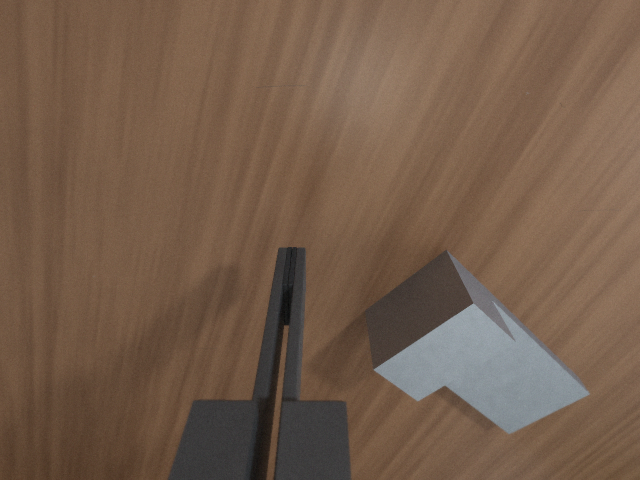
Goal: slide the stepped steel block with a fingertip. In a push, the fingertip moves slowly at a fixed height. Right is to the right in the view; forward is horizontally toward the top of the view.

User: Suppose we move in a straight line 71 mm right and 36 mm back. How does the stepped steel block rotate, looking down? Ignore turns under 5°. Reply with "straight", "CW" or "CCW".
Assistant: CW

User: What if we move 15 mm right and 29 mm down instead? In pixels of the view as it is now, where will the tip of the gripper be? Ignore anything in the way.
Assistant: (331, 228)

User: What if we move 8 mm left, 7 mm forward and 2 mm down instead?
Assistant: (270, 248)
